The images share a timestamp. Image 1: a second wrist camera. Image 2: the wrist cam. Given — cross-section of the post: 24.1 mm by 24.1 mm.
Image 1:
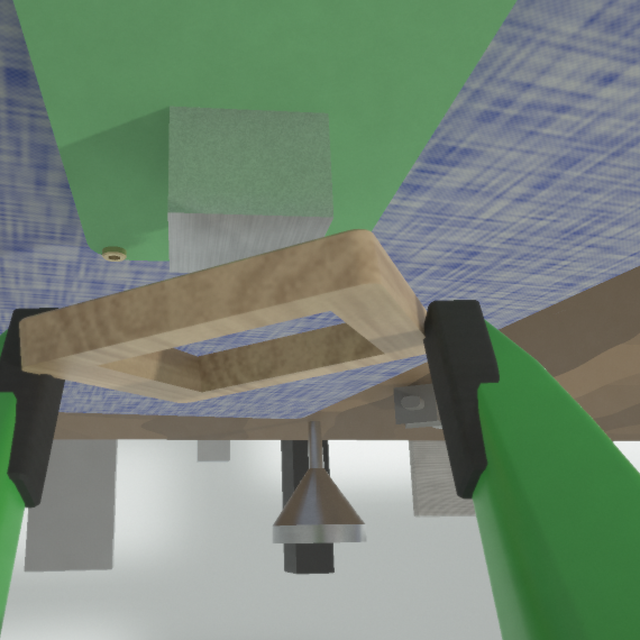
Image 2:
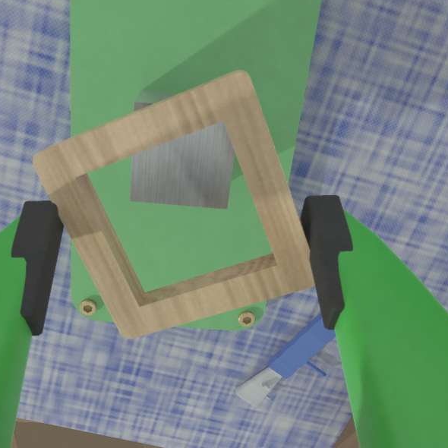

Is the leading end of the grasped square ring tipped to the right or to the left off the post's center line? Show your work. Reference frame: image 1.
Leading end at [248, 317]
10 mm back along its center line: [257, 384]
If it were straight, that would be at [249, 384]
The difference has a component of 8.4 px to the right
At about 7.08 px/mm, that's 8.4 / 7.08 = 1.2 mm
Its back end leans asin(1.2 / 10) = 7° that way, so its leading end points to the left
Answer: Left
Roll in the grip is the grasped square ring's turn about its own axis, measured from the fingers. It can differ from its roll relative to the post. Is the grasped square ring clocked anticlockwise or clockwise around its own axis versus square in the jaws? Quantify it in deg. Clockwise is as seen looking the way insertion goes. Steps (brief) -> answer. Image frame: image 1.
Across its leading end, its midline runs from [111, 350] to [405, 279]
Square in the fingers, that would run from [88, 338] to [405, 296]
So it's rolled about 21° anticlockwise
Answer: 21 deg anticlockwise
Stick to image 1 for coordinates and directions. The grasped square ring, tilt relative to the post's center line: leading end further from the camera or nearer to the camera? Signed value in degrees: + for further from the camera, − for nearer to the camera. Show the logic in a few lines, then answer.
If it were straight, the grasped square ring would be seen about 73° from end-on
It's seen about 74° from end-on
Its back end leans 74 - 73 = 1° further from the camera, so its leading end points nearer to the camera
Answer: -1
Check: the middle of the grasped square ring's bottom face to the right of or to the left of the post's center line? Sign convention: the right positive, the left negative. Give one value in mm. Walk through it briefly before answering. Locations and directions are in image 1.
Leading end at [248, 317], post at [244, 247]
Gap along the axis ≈ 14.1 mm
Pushed straight on, it lands at [246, 227]
Its miss has a component of 2.5 px to the right
Scale that way ≈ 6.44 px/mm
Offset = 2.5 / 6.44 = 0.4 mm
Answer: 0.4
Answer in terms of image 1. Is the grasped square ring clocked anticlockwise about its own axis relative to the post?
Yes
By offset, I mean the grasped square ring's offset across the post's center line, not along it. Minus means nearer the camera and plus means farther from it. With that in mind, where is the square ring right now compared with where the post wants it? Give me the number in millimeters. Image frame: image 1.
-7.8 mm
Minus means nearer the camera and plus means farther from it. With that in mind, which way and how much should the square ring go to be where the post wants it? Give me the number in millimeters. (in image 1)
+7.8 mm
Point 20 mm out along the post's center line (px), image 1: [246, 368]
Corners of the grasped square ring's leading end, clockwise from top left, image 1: [11, 320], [367, 223], [429, 314], [179, 370]
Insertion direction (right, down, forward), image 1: [-0.02, -0.96, 0.27]
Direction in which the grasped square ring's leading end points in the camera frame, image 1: [-0.14, -0.96, 0.24]
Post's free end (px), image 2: [183, 158]
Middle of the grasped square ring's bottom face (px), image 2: [181, 210]
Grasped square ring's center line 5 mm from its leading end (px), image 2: [178, 219]
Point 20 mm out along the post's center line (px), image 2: [182, 185]
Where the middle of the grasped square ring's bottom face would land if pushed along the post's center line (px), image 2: [181, 189]
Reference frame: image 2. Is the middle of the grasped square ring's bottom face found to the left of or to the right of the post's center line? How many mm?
0.2 mm left
